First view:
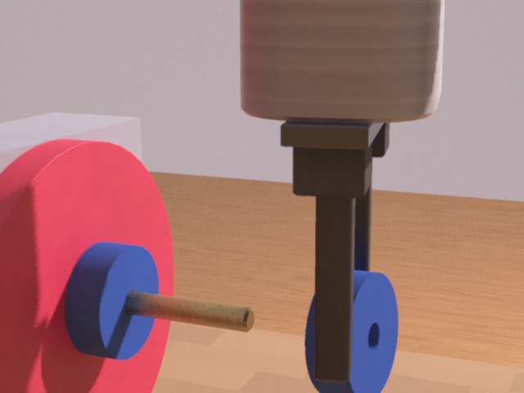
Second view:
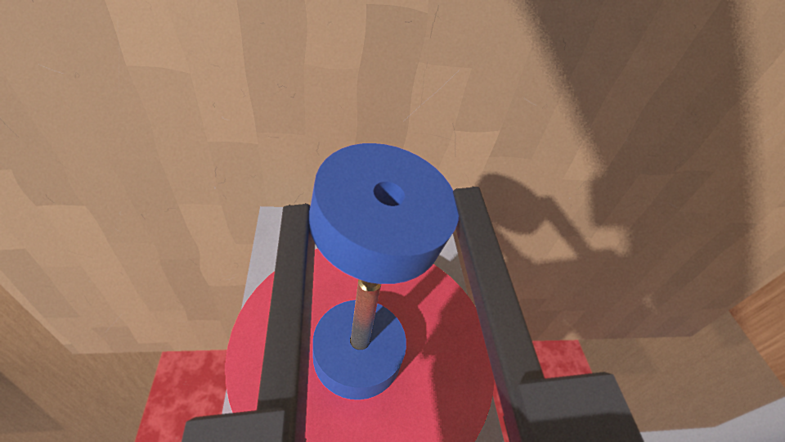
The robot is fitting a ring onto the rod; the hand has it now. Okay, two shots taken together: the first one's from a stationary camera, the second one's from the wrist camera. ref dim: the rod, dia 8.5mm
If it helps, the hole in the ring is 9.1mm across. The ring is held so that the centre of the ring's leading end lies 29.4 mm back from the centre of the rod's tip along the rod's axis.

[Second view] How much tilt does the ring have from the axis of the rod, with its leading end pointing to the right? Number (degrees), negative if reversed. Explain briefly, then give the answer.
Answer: Leading end at (377, 224)
10 mm back along its center line: (385, 203)
If it were straight, that would be at (381, 201)
The difference has a component of 4.6 px to the right
At about 3.49 px/mm, that's 4.6 / 3.49 = 1.3 mm
Its back end leans asin(1.3 / 10) = 7° that way, so its leading end points to the left
=> -7
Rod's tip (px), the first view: (250, 320)
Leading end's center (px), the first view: (333, 331)
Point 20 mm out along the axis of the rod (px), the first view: (306, 328)
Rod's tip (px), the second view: (370, 279)
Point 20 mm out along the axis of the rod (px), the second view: (376, 244)
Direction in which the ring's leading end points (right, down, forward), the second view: [-0.26, 0.61, 0.74]
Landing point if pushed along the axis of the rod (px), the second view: (368, 279)
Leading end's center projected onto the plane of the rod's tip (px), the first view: (251, 319)
